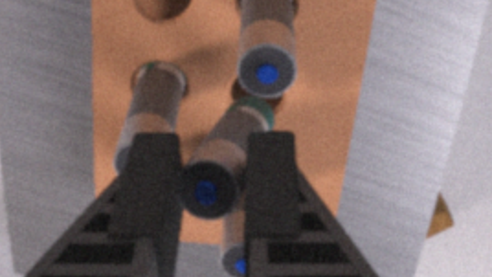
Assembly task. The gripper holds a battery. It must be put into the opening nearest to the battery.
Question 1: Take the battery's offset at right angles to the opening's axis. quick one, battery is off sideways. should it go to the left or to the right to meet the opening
to the right
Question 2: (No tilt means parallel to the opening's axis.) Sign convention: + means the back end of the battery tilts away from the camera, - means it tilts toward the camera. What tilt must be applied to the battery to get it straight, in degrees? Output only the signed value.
+14
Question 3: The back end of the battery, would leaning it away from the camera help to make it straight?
Yes
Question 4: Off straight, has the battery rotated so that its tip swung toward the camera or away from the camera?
Away from the camera
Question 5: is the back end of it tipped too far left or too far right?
left
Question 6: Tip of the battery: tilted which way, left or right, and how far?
8° to the right
